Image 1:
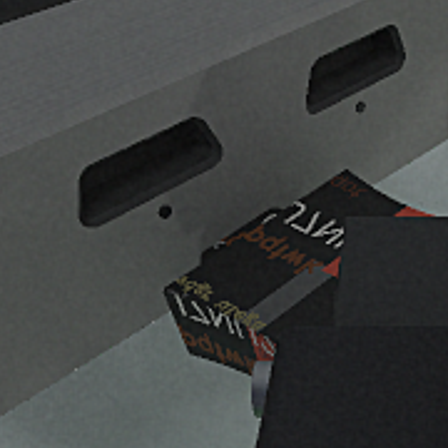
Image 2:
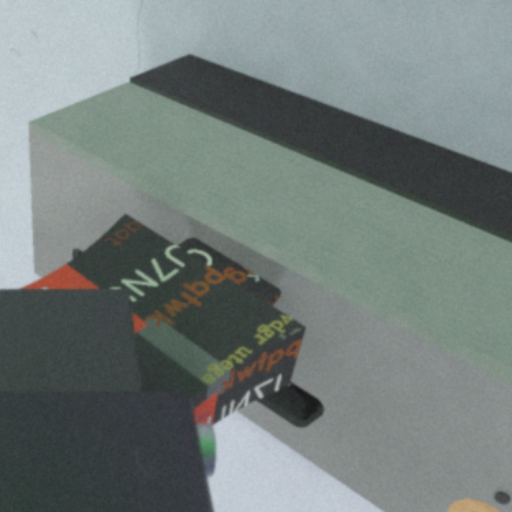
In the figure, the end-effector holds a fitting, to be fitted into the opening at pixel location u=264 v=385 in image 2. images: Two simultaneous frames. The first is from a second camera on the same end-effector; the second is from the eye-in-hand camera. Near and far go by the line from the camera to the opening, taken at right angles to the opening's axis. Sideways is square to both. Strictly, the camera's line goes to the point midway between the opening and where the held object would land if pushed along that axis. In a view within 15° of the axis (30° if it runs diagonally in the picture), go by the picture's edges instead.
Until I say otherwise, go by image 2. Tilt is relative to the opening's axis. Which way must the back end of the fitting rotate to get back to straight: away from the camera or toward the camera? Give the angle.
Toward the camera, 7°

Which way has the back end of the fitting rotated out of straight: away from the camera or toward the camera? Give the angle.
Away from the camera, 7°

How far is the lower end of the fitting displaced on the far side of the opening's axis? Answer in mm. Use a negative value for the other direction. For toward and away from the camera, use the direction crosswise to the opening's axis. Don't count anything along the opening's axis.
-11.8

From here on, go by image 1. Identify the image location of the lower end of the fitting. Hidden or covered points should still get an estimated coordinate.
(242, 242)

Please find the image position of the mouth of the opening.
(150, 168)

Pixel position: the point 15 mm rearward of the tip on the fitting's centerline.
(304, 273)

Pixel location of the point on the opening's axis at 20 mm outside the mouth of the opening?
(240, 230)

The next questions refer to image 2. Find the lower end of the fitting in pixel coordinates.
(233, 274)

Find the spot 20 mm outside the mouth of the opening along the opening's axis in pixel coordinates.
(193, 443)

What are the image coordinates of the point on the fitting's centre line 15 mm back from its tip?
(170, 318)

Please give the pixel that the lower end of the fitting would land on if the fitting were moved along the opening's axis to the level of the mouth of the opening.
(237, 272)

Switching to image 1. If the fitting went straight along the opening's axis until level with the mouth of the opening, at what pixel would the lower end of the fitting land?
(238, 240)
